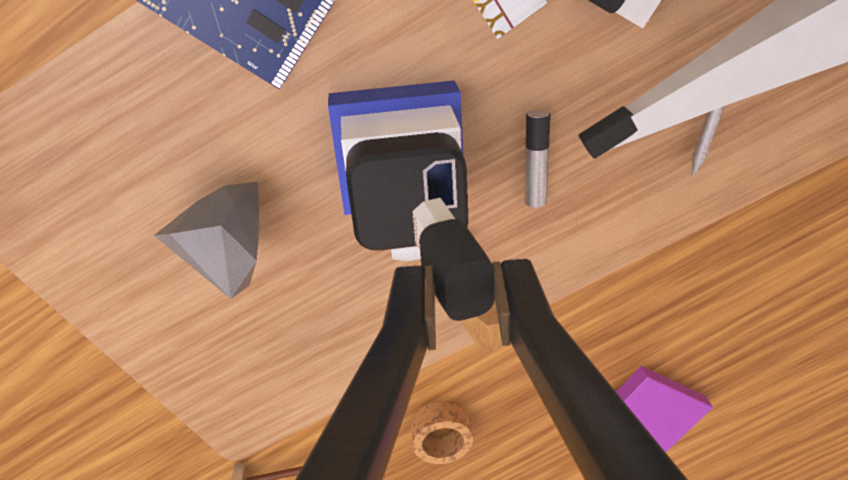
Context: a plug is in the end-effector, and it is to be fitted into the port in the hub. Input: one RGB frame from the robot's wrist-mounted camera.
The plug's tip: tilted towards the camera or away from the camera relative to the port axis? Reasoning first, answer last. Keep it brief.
Tip at (427, 223)
30 mm back along its center line: (462, 278)
If it were straight, that would be at (440, 277)
The difference has a component of 7.9 px away from the camera
At about 3.0 px/mm, that's 7.9 / 3.0 = 2.6 mm
Its tail end leans asin(2.6 / 30) = 5° that way, so its tip points towards the camera
So: Towards
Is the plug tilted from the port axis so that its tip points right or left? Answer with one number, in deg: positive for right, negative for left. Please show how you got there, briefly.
Tip at (427, 223)
30 mm back along its center line: (462, 278)
If it were straight, that would be at (440, 277)
The difference has a component of 20.5 px right
At about 3.65 px/mm, that's 20.5 / 3.65 = 5.6 mm
Its tail end leans asin(5.6 / 30) = 11° that way, so its tip points left
So: -11
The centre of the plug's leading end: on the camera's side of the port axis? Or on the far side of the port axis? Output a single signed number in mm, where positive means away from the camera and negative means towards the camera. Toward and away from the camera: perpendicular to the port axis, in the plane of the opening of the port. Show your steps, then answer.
Tip at (427, 223), port at (440, 185)
Gap along the axis ≈ 34.4 mm
Pushed straight in, it lands at (416, 177)
Its miss has a component of 14.3 px towards the camera
Scale that way ≈ 2.5 px/mm
Offset = 14.3 / 2.5 = 5.7 mm
So: -5.7
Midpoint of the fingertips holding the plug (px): (463, 278)
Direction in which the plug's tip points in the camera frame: [-0.31, -0.52, 0.80]
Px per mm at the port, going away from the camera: 2.5
